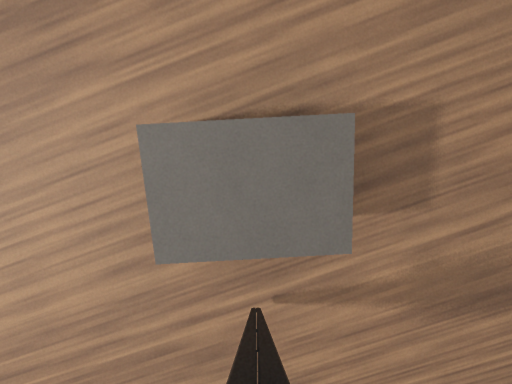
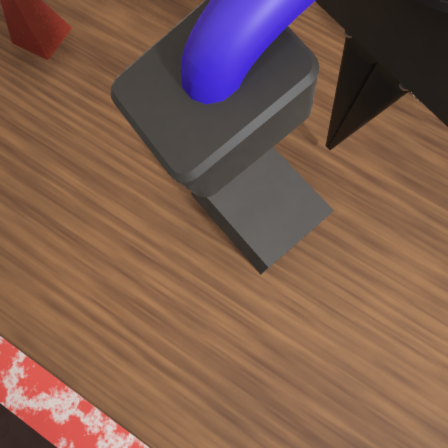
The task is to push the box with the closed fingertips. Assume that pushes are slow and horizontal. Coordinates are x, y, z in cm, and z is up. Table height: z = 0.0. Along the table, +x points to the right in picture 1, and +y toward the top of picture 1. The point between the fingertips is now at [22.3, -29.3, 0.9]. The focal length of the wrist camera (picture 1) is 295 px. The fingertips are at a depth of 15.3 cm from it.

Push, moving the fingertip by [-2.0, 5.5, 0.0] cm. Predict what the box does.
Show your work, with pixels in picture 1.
The push goes from [256, 310] to [213, 209].
In picture 1, it goes mostly up.
The center of mass is at [250, 181]. Projected to the push's height, it's at [250, 176].
The push's line passes left of the center of mass.
Pushing up, left of the center of mass, turns it clockwise.
Answer: It slides, and turns clockwise by about 15° (seen from above).

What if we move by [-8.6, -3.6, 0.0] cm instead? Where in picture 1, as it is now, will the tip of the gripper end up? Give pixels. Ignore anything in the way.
[97, 370]

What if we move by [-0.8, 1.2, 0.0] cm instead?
[240, 290]

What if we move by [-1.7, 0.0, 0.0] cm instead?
[222, 310]
